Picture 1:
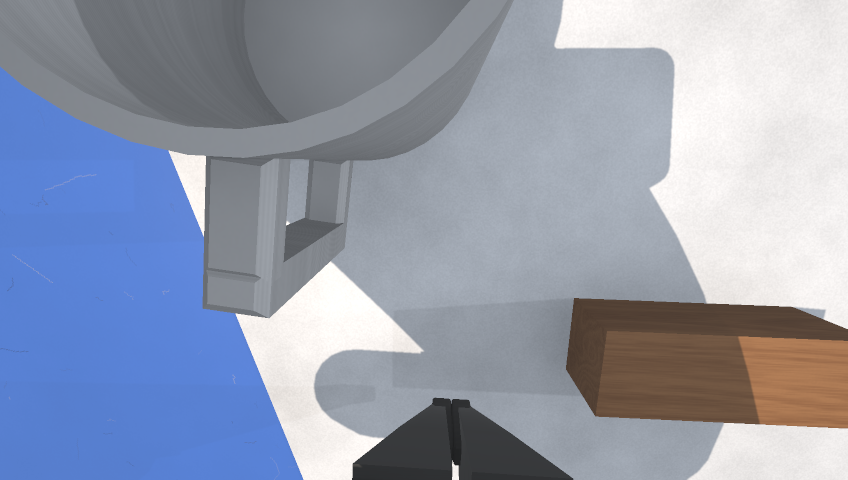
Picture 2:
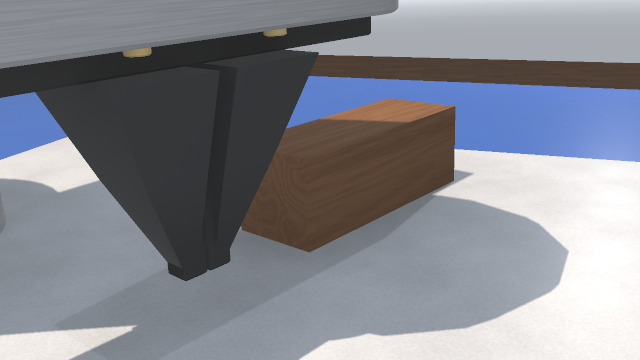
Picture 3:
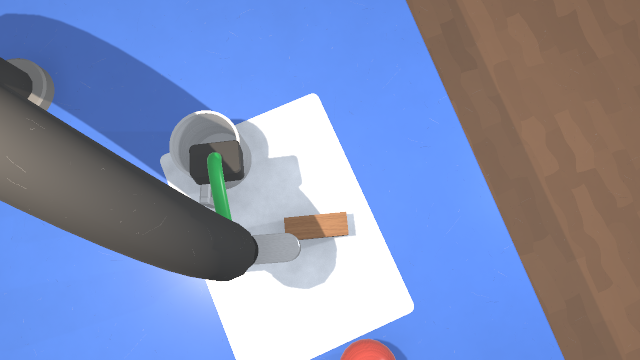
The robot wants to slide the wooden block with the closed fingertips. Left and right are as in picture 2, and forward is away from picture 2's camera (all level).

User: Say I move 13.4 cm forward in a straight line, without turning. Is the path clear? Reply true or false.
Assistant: false
